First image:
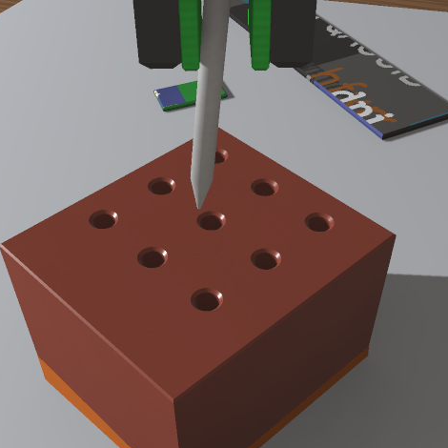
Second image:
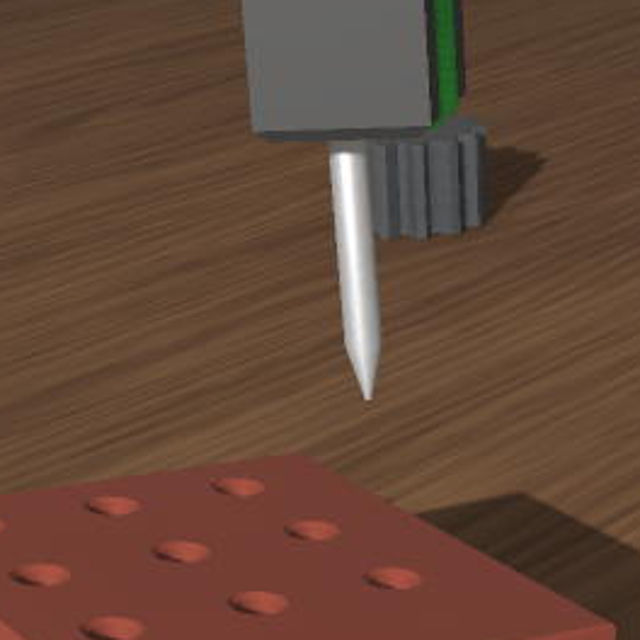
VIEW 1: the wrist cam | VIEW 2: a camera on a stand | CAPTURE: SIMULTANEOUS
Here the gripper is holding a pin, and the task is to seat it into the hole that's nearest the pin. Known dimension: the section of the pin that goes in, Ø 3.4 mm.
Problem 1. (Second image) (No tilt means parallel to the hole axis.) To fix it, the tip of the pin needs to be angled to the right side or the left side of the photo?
It needs to be angled to the left side.
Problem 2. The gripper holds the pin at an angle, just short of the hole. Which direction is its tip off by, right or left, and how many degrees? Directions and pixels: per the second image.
Right, 8 degrees
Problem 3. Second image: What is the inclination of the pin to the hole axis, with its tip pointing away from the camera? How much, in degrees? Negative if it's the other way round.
-8
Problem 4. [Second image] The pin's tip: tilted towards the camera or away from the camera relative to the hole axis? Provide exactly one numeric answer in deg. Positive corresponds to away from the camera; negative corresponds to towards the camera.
-8
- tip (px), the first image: (199, 208)
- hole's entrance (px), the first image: (206, 299)
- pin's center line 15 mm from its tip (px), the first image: (207, 115)
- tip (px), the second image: (368, 400)
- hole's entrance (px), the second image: (392, 578)
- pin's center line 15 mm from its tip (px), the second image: (355, 236)
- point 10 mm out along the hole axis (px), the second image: (398, 478)
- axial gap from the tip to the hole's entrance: 18 mm
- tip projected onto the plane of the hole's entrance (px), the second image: (358, 577)
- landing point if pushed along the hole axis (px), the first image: (202, 286)
